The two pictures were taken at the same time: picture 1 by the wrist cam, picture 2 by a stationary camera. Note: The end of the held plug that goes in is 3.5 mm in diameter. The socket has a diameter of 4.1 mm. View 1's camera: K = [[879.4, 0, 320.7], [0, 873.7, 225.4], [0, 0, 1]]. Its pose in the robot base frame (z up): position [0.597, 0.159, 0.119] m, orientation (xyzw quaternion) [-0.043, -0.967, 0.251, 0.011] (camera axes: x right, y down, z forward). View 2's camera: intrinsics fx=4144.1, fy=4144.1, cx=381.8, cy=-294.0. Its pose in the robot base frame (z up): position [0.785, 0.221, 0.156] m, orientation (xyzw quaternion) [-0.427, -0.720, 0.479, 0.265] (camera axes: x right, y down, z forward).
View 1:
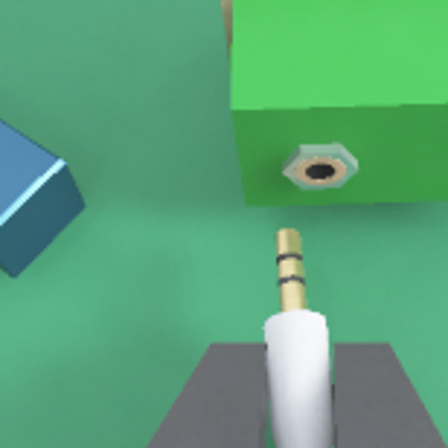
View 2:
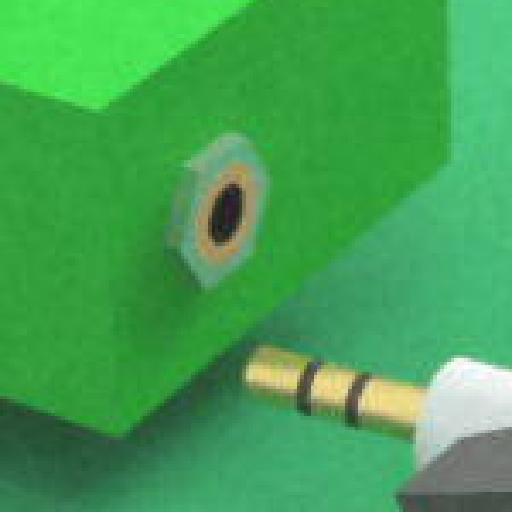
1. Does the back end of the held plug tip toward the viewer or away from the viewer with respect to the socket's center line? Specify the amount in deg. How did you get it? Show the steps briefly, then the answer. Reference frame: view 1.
If it were straight, the held plug would be seen about 61° from end-on
It's seen about 60° from end-on
Its back end leans 61 - 60 = 1° toward the viewer, so its tip points away from the viewer
Answer: toward, 1°
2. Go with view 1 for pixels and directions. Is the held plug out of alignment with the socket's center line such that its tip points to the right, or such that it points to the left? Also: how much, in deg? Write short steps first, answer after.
Tip at (287, 232)
30 mm back along its center line: (304, 444)
If it were straight, that would be at (292, 446)
The difference has a component of 12.7 px to the right
At about 8.25 px/mm, that's 12.7 / 8.25 = 1.5 mm
Its back end leans asin(1.5 / 30) = 3° that way, so its tip points to the left
Answer: left, 3°
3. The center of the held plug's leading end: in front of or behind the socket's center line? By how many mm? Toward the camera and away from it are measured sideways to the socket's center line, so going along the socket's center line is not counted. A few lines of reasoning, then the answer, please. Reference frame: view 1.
View 1: tip at (287, 232), socket at (320, 171)
View 2: tip at (252, 372), socket at (226, 214)
Let g be the gap along the axis, d the offset away from view 1's camera, and s the offset to the right in view 1
s ≈ -4.8 mm
In view 1 it looks 8.2 mm out along the axis: 0.84 g + 0.54 d + 0.01 s = 8.2
In view 2 it looks 9.0 mm across the axis (down is positive): 0.81 d - 0.59 s = 9.0
Solving: g = 4.9 mm, d = 7.6 mm
Answer: behind, 7.6 mm
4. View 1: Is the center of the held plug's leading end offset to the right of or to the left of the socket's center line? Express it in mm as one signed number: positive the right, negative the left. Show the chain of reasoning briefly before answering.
Tip at (287, 232), socket at (320, 171)
Gap along the axis ≈ 5.0 mm
Pushed straight in, it lands at (286, 201)
Its miss has a component of 34.9 px to the left
Scale that way ≈ 7.28 px/mm
Offset = 34.9 / 7.28 = 4.8 mm
Answer: -4.8
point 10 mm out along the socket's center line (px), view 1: (323, 236)
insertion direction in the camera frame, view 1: [-0.04, -0.87, 0.49]
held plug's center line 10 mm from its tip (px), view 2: (390, 408)
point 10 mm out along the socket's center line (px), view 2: (357, 255)
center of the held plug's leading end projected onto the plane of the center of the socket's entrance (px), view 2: (188, 350)
